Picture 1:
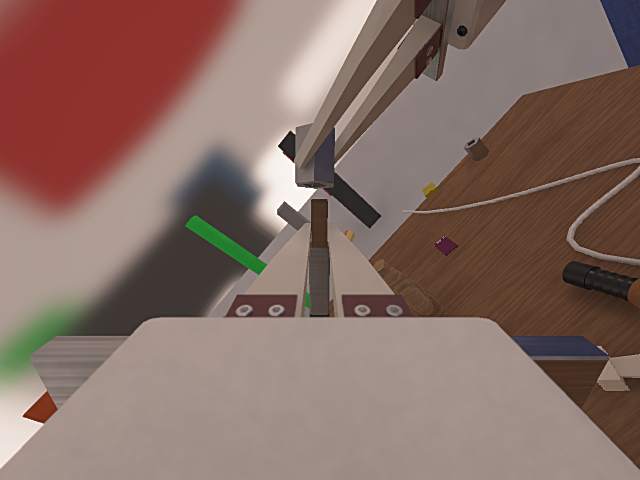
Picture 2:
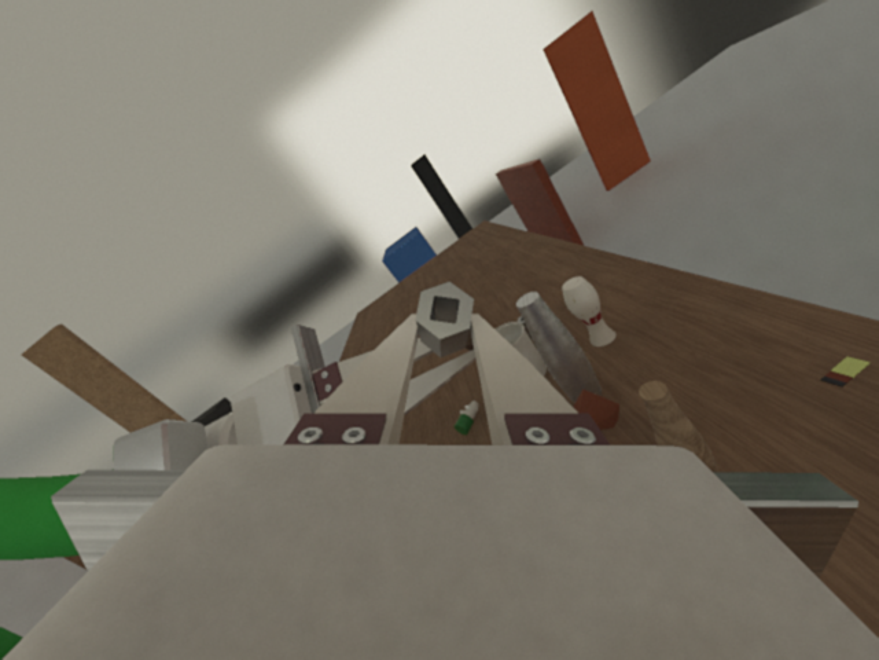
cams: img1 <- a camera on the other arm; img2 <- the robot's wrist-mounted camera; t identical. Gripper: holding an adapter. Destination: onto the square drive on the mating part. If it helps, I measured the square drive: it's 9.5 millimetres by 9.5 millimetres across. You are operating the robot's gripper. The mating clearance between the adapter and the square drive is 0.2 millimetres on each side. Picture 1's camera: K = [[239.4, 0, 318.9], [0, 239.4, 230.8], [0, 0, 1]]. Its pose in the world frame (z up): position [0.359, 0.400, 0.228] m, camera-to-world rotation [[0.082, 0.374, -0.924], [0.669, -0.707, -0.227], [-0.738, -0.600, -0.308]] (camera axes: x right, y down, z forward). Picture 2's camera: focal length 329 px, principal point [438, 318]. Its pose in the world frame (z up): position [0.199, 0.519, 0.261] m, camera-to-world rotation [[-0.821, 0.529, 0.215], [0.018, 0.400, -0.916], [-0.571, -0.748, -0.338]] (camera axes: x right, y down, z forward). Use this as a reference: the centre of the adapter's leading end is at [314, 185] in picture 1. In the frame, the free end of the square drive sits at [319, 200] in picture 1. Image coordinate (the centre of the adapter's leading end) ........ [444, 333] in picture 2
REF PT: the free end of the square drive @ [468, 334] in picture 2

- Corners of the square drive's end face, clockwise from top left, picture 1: [311, 198], [327, 198], [327, 202], [310, 202]
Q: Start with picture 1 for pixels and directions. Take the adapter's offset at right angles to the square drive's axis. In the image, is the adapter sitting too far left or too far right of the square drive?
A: Left
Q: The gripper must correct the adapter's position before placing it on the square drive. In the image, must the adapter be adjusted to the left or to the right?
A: To the right
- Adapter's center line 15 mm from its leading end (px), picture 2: [444, 321]
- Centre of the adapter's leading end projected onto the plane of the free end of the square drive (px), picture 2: [451, 336]
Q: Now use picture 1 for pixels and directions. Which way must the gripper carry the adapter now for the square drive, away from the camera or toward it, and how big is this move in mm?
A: Away from the camera, 8 mm.
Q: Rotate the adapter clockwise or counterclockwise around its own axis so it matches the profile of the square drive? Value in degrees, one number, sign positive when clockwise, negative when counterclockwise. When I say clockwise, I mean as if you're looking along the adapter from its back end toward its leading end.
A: -31
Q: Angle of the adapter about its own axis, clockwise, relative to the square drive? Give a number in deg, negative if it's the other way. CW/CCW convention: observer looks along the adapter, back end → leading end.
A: 31
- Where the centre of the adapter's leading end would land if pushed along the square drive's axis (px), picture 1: [314, 203]
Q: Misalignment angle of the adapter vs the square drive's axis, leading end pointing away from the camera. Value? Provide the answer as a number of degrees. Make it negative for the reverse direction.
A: -19
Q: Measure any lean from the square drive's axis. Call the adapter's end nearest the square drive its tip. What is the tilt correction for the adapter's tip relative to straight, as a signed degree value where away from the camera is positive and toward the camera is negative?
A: +19°
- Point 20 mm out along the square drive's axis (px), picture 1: [319, 164]
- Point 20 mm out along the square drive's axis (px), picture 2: [456, 325]
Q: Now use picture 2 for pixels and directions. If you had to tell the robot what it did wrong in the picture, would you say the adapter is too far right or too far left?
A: I'd say it's too far left.
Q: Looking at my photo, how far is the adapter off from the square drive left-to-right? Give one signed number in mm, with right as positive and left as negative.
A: -8 mm
